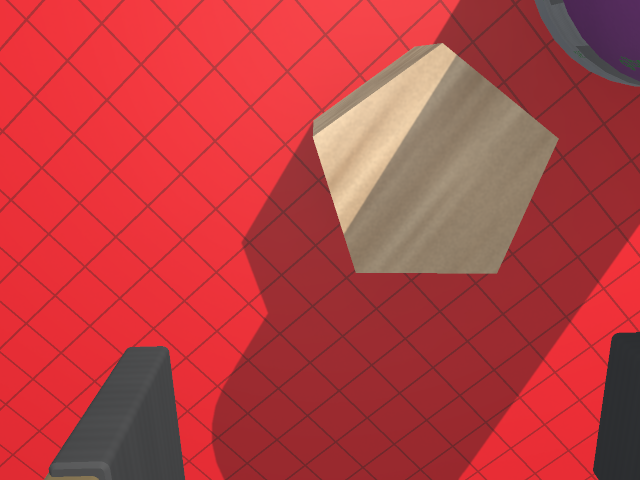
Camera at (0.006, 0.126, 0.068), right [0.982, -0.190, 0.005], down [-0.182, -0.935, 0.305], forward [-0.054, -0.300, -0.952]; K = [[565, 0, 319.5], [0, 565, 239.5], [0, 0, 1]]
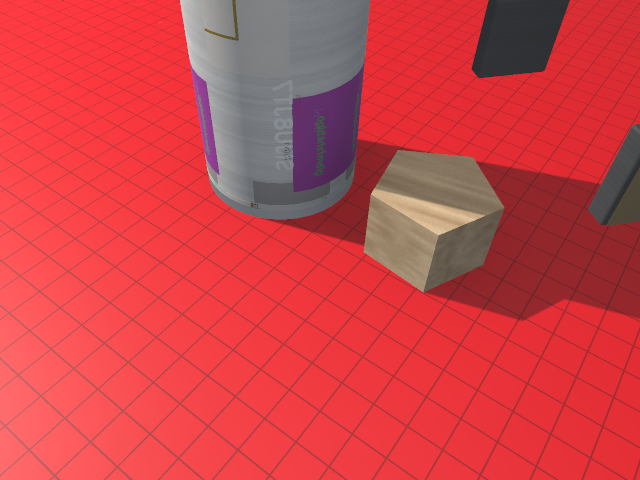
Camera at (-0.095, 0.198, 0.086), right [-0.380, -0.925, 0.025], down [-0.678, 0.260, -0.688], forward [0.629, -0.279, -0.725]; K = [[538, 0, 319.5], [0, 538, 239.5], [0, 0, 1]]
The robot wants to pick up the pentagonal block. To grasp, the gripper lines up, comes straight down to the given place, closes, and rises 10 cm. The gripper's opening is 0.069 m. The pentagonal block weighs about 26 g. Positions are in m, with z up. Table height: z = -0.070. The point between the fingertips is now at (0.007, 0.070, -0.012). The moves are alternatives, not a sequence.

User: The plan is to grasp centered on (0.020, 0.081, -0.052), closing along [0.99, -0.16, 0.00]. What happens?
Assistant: It's held firmly, and lifts cleanly.

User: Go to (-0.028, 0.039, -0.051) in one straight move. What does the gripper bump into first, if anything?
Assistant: Nothing

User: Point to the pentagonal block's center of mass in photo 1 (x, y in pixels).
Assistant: (419, 163)

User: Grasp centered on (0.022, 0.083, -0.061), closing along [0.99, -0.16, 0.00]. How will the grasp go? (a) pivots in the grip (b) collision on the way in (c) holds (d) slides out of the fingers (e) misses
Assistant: c

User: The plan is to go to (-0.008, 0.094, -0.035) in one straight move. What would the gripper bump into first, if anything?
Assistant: Nothing

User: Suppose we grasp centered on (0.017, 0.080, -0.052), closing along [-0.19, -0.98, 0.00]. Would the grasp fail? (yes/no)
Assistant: yes

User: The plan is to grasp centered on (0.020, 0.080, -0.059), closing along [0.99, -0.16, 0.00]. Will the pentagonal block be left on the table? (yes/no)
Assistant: no

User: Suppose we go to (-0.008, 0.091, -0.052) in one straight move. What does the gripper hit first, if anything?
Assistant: The pentagonal block
